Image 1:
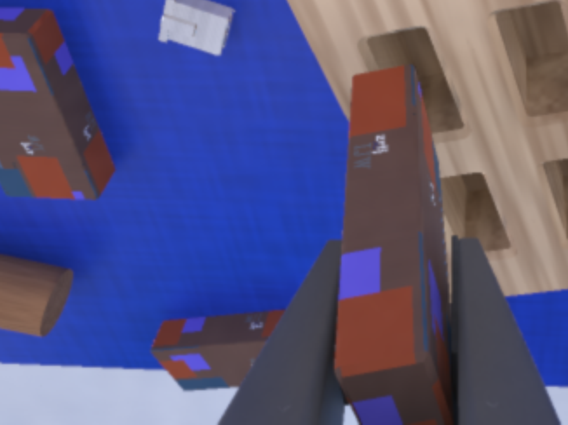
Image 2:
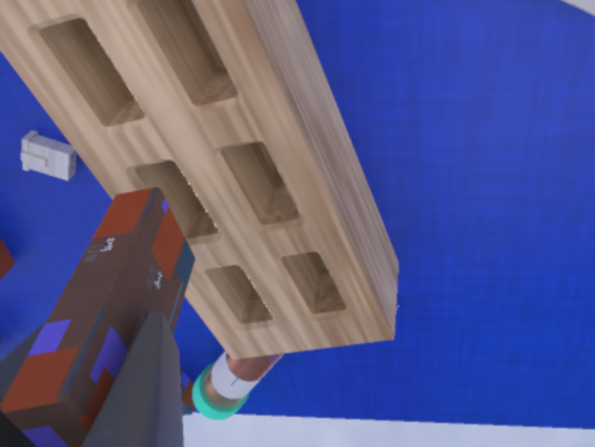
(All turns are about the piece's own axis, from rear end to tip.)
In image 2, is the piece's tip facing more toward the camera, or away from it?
Away

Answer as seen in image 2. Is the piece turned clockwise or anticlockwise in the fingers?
Anticlockwise

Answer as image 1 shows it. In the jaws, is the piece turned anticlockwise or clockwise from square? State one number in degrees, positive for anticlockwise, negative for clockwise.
+9

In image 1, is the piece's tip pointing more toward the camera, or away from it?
Away
